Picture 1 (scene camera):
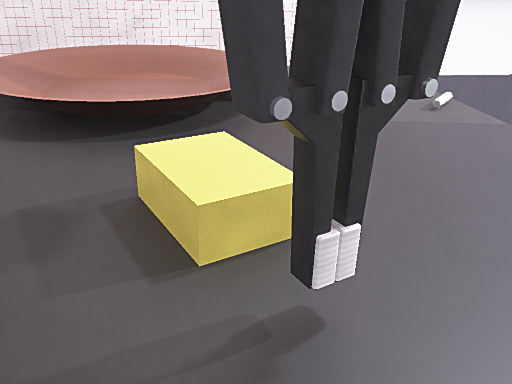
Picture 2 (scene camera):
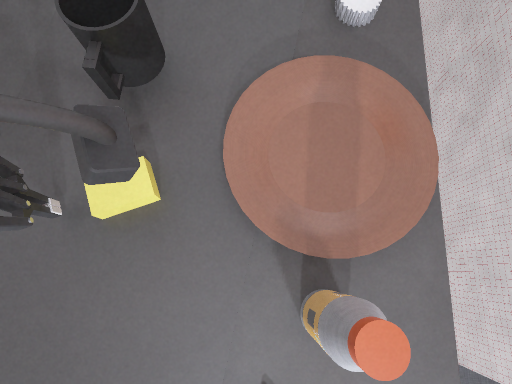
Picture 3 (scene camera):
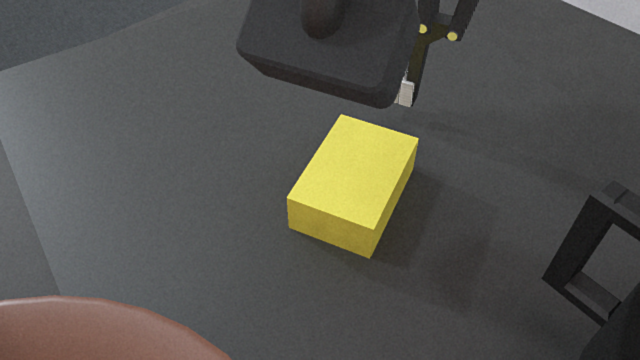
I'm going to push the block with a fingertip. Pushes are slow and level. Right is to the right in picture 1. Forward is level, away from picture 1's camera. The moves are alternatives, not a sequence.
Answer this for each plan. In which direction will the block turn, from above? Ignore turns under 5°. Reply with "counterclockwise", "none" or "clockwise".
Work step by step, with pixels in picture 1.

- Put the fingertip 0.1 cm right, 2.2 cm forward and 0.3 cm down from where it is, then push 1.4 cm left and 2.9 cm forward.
Center of mass: (213, 188)
Path: (314, 241) to (269, 201)
Looking along the push, its line passes 1.7 cm right of the center of mass.
Pushing on the right turns it counterclockwise.
Answer: counterclockwise

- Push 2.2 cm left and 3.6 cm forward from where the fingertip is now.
Center of mass: (213, 188)
Path: (322, 272) to (246, 211)
The line of the push goes through the center of mass.
That leaves almost no lever to turn it.
Answer: none

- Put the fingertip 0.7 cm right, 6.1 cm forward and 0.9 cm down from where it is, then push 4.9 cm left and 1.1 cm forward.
Center of mass: (213, 188)
Path: (317, 203) to (202, 190)
Looking along the push, its line passes 1.2 cm right of the center of mass.
Pushing on the right turns it counterclockwise.
Answer: counterclockwise

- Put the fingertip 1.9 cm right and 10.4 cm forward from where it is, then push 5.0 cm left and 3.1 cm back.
Center of mass: (213, 188)
Path: (334, 149) to (227, 171)
Looking along the push, its line passes 1.0 cm right of the center of mass.
Pushing on the right turns it counterclockwise.
Answer: counterclockwise

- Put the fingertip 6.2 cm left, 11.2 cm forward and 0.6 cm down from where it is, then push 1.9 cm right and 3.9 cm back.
Center of mass: (213, 188)
Path: (171, 150) to (200, 183)
Looking along the push, its line passes 0.1 cm left of the center of mass.
That leaves almost no lever to turn it.
Answer: none
